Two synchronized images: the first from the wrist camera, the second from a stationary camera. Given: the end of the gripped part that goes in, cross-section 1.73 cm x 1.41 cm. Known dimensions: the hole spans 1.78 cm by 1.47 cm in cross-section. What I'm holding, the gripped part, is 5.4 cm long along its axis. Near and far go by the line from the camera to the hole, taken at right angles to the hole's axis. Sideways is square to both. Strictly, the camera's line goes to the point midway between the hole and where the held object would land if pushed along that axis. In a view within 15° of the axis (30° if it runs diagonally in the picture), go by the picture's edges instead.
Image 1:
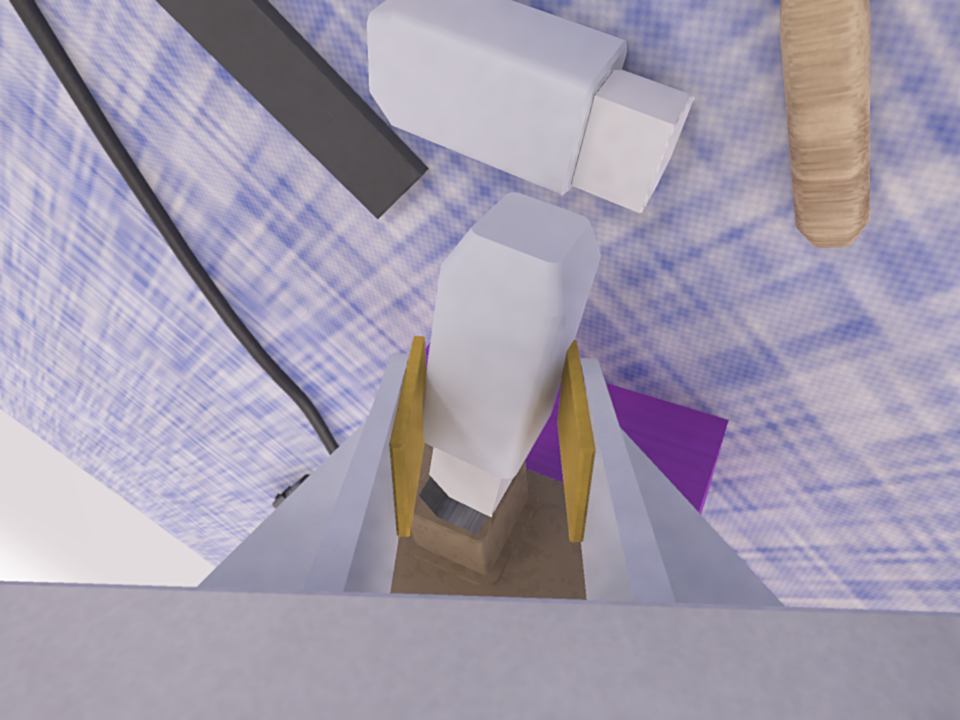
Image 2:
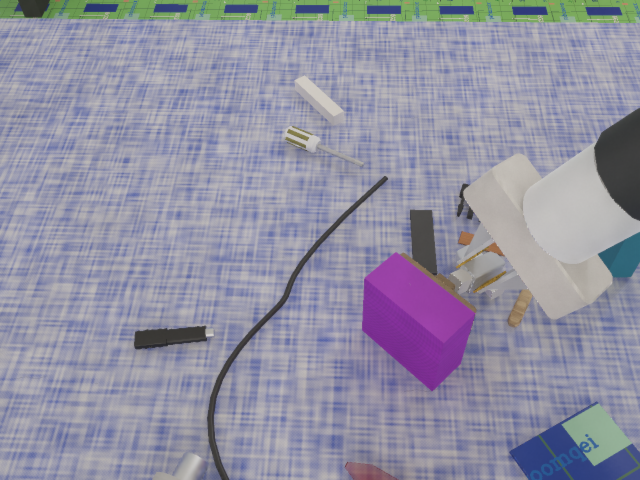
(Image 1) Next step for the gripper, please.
Tilt the gripped part's tail end 16° left and 4° closer to the camera, pivoting on its tip. Shift the gripped part 0.3 cm left and 0.1 cm farther from the camera. Then push it straight in.
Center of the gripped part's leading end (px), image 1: [476, 469]
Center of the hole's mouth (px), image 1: [465, 483]
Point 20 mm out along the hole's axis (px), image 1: [451, 424]
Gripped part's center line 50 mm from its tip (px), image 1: [527, 249]
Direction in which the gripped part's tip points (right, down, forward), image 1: [-0.15, 0.74, 0.65]
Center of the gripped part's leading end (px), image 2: [453, 283]
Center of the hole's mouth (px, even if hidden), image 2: [446, 285]
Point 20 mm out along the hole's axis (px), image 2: [461, 272]
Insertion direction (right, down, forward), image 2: [-0.73, 0.56, -0.41]
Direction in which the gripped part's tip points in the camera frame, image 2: [-0.82, 0.30, -0.48]
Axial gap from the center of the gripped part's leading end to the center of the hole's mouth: 0.6 cm
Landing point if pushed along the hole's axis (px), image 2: [448, 288]
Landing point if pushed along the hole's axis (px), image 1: [479, 486]
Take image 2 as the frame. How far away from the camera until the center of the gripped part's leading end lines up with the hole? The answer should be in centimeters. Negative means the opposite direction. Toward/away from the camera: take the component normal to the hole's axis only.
0.0
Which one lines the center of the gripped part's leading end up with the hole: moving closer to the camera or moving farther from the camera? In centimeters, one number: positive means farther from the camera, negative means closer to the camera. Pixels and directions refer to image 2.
0.0
